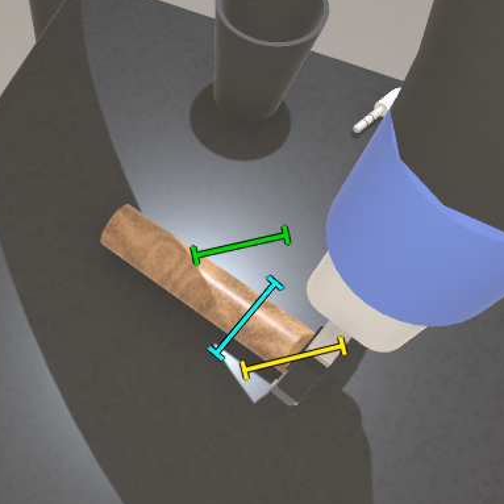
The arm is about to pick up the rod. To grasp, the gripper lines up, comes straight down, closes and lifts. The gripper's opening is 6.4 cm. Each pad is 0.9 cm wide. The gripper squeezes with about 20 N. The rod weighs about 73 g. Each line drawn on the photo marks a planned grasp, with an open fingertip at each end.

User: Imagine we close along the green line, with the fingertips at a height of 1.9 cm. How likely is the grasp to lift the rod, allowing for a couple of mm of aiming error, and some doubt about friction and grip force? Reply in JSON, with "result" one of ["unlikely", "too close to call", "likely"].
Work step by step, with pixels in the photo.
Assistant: Open fingertips: [195, 255] and [286, 235]
Way in: a finger hits the rod at [187, 255].
Answer: {"result": "unlikely"}
